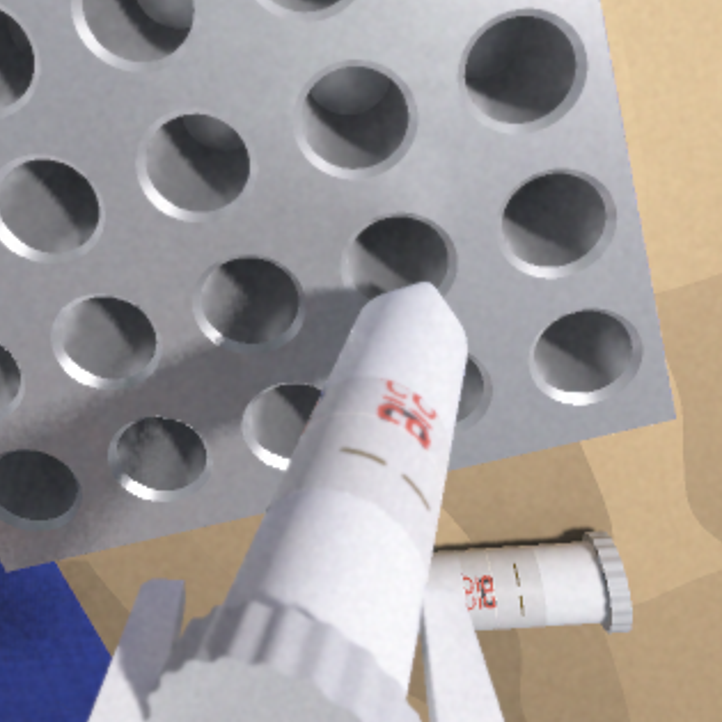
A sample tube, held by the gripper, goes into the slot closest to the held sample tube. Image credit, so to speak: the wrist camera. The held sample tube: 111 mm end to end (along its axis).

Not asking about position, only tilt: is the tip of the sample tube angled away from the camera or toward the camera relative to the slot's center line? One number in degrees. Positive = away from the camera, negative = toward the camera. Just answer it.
5
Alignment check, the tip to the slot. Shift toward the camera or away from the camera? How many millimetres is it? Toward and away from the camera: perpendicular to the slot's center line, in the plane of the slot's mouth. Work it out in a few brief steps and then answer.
Tip at (424, 293), slot at (398, 266)
Gap along the axis ≈ 6.5 mm
Pushed straight in, it lands at (421, 280)
Its miss has a component of 18.7 px away from the camera
Scale that way ≈ 3.44 px/mm
Offset = 18.7 / 3.44 = 5.4 mm
=> Toward, 5.4 mm
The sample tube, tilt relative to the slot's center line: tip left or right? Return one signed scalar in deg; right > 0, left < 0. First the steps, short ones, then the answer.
Tip at (424, 293)
50 mm back along its center line: (384, 421)
If it were straight, that would be at (461, 433)
The difference has a component of 72.4 px left
At about 5.39 px/mm, that's 72.4 / 5.39 = 13.4 mm
Its rear end leans asin(13.4 / 50) = 16° that way, so its tip points right
=> 16
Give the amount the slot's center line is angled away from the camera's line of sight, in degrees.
29°
